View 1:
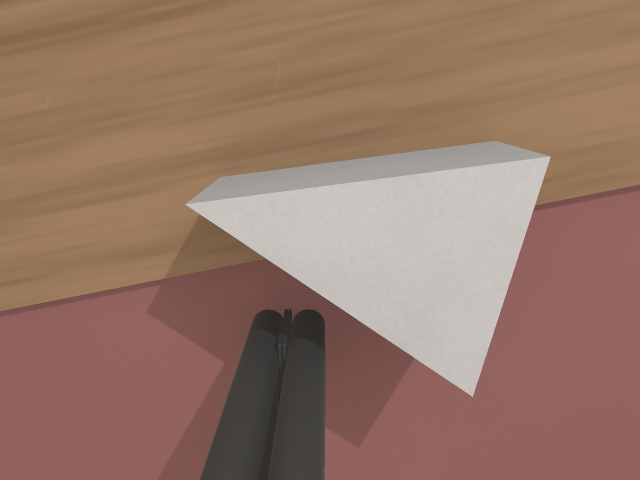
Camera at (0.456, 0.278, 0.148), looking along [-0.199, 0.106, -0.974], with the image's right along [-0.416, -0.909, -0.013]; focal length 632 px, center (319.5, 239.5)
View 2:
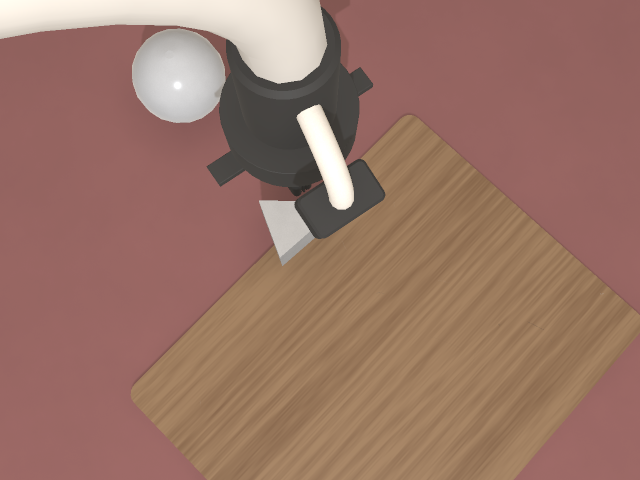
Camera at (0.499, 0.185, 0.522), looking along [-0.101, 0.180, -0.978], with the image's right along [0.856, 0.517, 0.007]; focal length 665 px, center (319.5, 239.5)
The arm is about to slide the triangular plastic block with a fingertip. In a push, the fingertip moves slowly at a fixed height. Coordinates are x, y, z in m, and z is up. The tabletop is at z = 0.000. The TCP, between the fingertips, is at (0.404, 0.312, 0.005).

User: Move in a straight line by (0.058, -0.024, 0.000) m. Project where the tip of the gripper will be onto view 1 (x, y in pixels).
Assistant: (274, 90)

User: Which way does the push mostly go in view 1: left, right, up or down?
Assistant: up

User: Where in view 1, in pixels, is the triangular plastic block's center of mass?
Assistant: (392, 234)

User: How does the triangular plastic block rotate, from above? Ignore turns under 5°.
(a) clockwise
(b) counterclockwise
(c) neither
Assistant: a

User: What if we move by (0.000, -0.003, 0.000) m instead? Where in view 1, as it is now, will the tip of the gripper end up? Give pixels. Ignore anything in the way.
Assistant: (299, 349)

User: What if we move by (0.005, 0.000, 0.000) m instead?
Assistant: (279, 334)

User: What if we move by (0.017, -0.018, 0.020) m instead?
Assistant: (325, 286)

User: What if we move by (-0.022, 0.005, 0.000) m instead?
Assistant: (308, 436)
